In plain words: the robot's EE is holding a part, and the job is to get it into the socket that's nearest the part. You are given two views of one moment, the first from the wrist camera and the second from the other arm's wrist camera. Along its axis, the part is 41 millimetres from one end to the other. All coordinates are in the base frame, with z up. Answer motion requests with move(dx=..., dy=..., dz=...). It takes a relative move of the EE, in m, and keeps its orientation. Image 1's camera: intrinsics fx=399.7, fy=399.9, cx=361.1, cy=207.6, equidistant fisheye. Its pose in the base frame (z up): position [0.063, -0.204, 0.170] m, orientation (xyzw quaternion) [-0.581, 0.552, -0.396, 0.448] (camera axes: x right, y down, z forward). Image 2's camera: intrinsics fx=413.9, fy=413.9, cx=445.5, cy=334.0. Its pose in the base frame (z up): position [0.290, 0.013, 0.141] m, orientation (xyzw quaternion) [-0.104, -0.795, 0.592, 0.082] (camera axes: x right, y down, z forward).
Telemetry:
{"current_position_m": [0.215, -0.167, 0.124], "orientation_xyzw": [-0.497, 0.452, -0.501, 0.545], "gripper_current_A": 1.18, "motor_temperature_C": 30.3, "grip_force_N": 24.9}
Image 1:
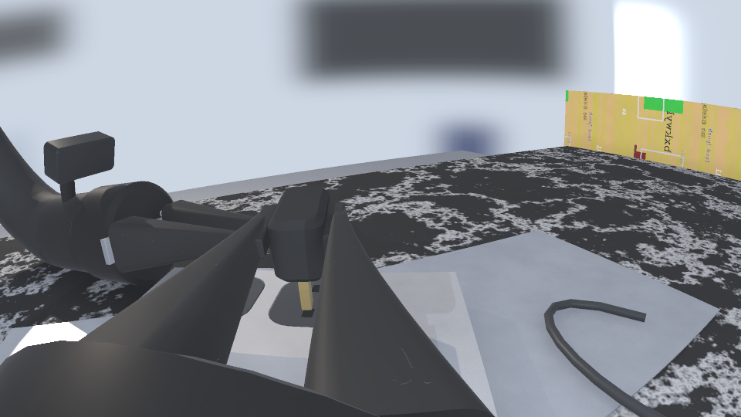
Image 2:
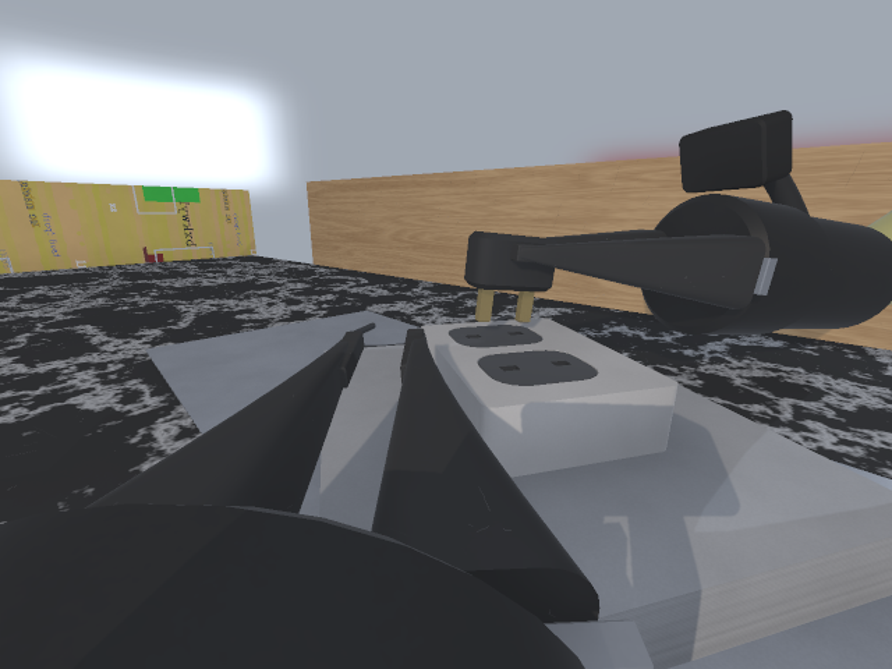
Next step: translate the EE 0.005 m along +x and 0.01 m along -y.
move(dx=0.005, dy=-0.010, dz=0.000)
